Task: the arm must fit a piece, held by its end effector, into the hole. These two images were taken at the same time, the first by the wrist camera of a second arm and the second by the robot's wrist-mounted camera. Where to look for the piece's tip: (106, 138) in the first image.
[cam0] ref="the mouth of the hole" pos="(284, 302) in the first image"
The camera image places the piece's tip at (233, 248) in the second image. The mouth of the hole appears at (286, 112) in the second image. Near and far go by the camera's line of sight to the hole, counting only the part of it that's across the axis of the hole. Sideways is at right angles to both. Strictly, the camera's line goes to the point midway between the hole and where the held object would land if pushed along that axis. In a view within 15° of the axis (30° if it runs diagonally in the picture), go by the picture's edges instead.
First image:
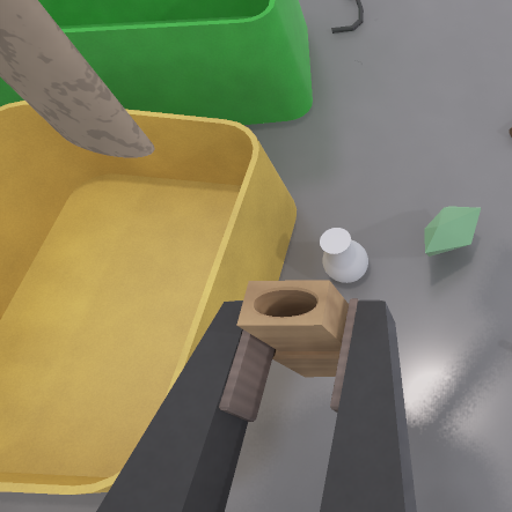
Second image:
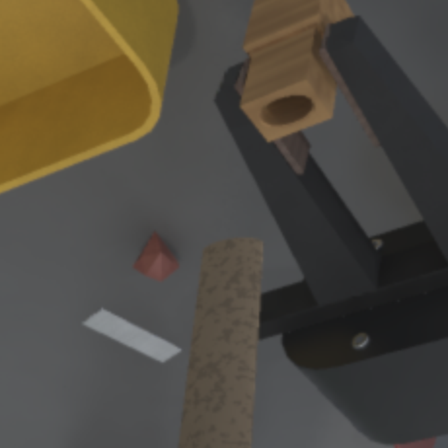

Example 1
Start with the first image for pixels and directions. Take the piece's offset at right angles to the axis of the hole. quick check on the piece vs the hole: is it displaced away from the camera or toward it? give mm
away from the camera, 4.1 mm
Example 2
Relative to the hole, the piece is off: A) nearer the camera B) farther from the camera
B
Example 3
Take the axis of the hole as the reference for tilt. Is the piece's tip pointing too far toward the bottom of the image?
Yes
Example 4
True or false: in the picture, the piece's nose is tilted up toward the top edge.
False
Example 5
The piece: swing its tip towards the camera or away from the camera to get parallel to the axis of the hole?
towards
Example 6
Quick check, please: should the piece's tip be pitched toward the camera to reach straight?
Yes
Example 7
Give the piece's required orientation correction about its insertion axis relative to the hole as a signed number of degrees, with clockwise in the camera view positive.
-15°
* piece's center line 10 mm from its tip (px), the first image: (27, 52)
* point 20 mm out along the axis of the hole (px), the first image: (222, 248)
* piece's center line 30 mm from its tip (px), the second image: (220, 389)
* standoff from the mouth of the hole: 38.2 mm
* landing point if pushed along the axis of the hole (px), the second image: (264, 103)
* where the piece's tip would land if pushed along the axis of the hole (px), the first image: (273, 286)
